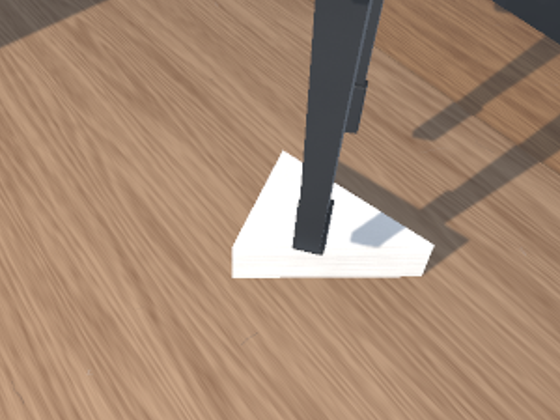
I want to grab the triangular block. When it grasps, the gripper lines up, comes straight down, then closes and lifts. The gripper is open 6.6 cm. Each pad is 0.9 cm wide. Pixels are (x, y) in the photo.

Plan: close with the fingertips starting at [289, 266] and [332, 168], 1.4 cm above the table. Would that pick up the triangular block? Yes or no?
Yes
